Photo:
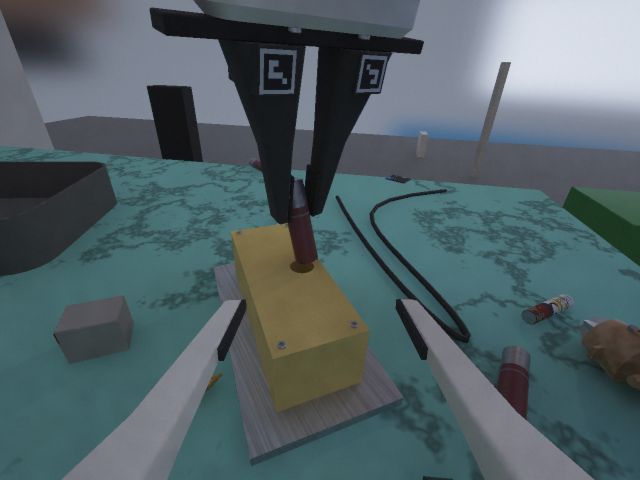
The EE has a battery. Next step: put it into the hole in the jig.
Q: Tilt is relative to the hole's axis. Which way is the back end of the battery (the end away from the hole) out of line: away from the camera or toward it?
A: Away from the camera
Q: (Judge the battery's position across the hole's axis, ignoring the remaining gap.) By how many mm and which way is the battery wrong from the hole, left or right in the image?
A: 3.1 mm right
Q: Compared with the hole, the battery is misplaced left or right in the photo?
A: Right
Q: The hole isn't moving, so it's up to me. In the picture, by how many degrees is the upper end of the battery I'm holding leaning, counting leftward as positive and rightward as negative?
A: 12°
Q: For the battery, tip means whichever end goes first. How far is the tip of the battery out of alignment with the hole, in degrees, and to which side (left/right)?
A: 12 degrees, right
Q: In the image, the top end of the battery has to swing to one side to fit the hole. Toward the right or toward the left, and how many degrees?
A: Toward the right, 12°
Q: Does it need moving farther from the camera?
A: No.
